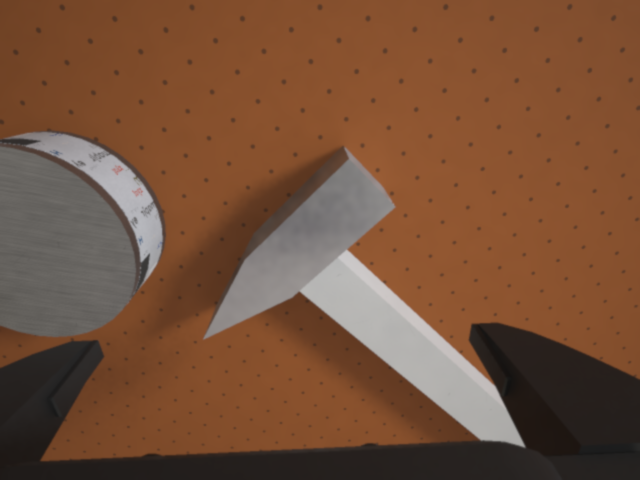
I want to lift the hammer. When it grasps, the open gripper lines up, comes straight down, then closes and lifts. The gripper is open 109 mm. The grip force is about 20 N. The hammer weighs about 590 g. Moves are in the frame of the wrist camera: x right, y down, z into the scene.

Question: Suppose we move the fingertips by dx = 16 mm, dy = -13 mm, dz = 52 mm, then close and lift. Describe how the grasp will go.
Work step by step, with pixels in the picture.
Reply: Open fingertips: (210, 283) and (458, 273)
Their height above the table: 31 mm
Way in: clear.
Between the pads: nothing. They close 3 mm short of it.
Answer: The fingers miss it, and close on air.

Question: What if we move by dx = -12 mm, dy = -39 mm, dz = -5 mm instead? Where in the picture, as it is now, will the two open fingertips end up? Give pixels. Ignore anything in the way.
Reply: (51, 213) and (435, 198)

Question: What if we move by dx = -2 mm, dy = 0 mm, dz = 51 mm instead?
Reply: (167, 313) and (417, 302)
